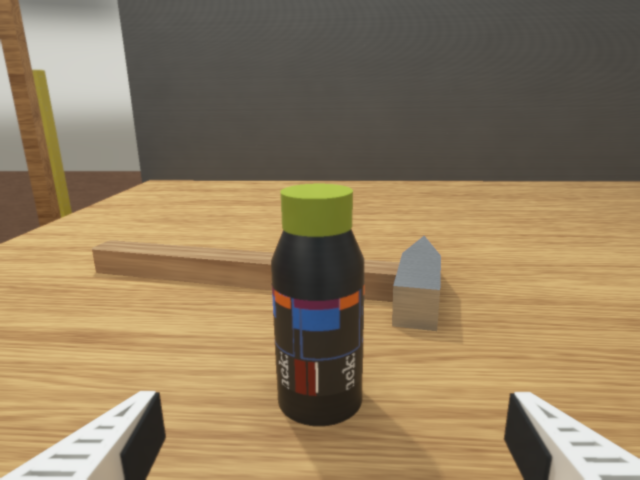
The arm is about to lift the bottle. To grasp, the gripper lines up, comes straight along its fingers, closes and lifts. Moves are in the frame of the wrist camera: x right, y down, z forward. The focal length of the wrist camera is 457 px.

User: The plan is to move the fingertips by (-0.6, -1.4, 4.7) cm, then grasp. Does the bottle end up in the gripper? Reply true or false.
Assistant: false
